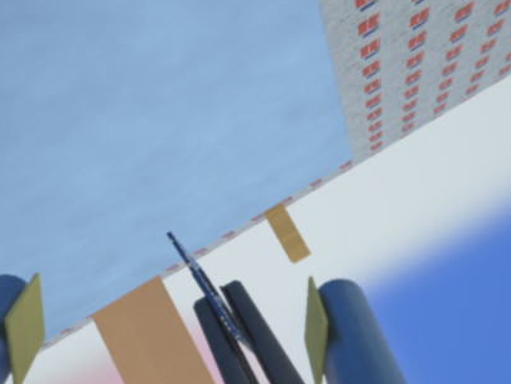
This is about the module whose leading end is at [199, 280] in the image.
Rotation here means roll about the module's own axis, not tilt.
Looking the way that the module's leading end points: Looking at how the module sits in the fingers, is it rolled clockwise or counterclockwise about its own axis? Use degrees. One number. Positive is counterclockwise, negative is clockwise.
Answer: -6

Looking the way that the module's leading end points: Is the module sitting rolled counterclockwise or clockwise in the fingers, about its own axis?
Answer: clockwise

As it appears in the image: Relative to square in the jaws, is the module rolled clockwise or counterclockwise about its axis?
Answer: counterclockwise
